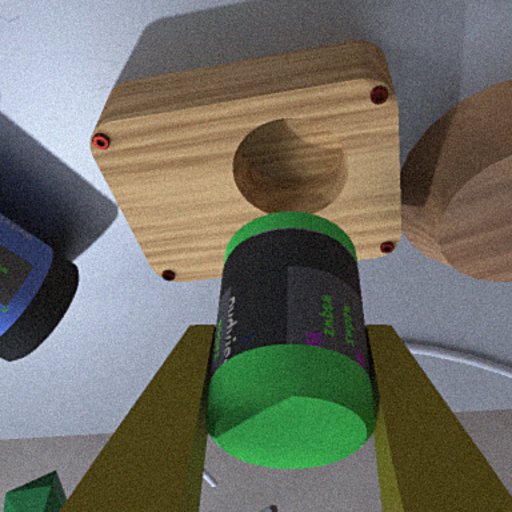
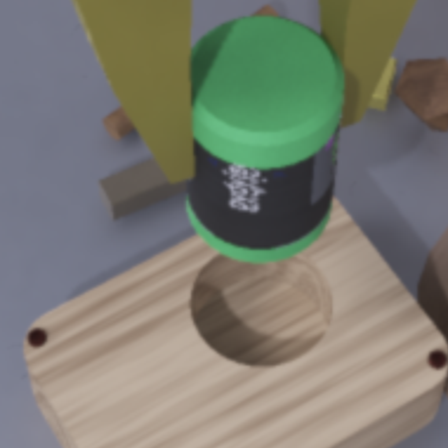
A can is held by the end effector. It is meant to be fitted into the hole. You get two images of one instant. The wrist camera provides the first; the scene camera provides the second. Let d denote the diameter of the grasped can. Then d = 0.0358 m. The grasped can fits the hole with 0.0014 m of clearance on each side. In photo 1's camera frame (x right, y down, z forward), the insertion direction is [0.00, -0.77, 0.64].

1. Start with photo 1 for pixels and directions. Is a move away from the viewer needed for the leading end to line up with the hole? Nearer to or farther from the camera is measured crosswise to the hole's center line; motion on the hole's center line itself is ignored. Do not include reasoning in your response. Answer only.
Yes

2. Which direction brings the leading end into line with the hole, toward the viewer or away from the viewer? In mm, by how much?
Away, 3.2 mm
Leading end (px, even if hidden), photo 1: [290, 258]
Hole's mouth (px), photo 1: [290, 171]
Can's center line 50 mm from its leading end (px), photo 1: [290, 421]
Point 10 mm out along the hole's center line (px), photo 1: [290, 190]
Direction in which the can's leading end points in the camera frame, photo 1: [0.00, -0.77, 0.64]
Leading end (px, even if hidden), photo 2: [259, 204]
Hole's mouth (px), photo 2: [261, 302]
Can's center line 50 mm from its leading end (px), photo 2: [262, 83]
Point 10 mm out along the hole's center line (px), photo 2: [262, 284]
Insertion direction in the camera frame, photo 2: [0.00, 0.57, 0.82]
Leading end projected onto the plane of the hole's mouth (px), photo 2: [256, 292]
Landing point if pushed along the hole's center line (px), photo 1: [290, 163]

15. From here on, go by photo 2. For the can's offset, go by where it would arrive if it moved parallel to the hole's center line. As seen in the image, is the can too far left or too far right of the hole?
Too far left
